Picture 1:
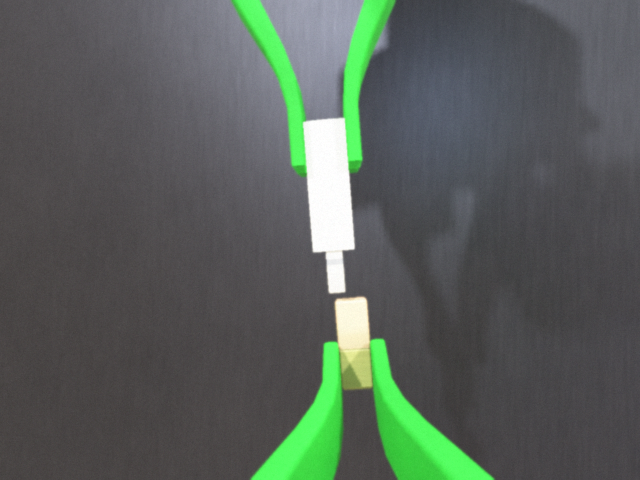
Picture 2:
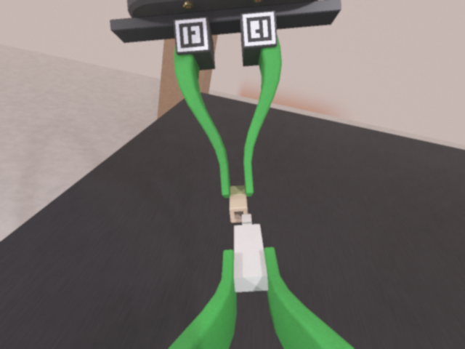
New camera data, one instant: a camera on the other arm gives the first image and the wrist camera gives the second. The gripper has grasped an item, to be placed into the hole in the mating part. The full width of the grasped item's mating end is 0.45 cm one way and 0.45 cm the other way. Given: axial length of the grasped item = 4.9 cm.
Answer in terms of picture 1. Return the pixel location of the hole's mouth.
[350, 299]

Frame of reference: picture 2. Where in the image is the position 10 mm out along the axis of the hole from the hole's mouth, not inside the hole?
[239, 226]

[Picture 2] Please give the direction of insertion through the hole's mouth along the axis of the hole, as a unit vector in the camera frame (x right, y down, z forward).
[0.00, -0.42, 0.91]

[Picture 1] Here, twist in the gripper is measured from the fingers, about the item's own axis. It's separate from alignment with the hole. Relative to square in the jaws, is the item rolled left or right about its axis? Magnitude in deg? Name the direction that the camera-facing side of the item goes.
Can't tell exactly from this view: somewhere between 11.0 deg left and 20.0 deg right. I'd look again from closer, or from another side.

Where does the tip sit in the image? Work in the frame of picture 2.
[246, 218]

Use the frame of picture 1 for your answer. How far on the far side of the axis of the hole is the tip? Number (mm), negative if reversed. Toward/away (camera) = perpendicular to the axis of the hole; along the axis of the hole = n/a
0.3

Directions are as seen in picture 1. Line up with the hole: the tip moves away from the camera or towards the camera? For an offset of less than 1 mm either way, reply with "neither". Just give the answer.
neither

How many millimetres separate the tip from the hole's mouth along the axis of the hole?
2.7 mm

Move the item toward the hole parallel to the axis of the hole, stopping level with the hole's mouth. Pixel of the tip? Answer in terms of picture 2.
[246, 215]

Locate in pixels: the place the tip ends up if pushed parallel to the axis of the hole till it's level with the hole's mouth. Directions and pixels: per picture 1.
[337, 300]

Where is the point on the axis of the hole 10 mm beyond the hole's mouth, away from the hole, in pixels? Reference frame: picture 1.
[347, 265]

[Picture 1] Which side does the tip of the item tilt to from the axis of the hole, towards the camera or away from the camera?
away

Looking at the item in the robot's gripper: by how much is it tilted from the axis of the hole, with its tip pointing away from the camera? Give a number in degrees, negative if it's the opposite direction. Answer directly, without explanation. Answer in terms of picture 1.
5.3

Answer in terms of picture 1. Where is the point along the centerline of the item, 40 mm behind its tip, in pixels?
[326, 154]

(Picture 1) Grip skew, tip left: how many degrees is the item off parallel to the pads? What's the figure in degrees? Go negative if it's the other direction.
0.0

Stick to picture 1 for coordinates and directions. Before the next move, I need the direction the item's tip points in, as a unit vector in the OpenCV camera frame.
[0.08, 1.00, 0.05]

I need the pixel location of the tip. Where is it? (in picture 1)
[337, 291]

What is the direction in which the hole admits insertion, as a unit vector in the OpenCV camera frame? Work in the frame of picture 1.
[0.08, 1.00, -0.04]

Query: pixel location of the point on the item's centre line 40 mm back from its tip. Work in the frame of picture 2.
[250, 267]

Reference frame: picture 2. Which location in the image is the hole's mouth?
[238, 215]

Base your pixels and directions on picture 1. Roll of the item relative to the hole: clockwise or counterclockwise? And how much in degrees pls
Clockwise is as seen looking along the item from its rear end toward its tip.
Can't tell exactly from this view: somewhere between 24.0 deg clockwise and 7.0 deg counterclockwise. A closer look or another angle would help.
